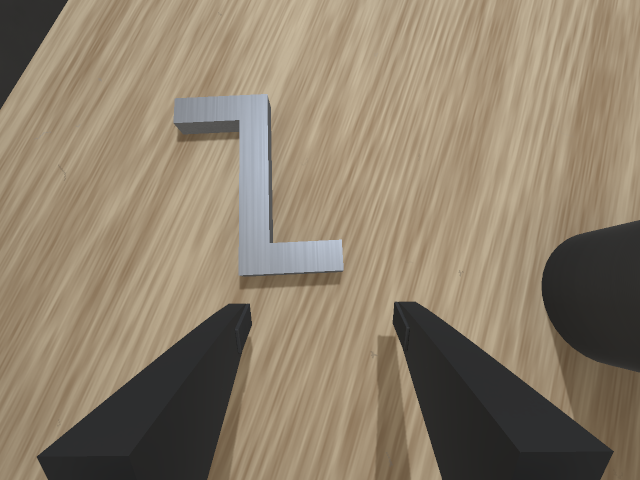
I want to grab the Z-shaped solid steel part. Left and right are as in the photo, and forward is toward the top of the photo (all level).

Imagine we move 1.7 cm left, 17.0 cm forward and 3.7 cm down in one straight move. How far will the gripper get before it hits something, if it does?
About 4.9 cm
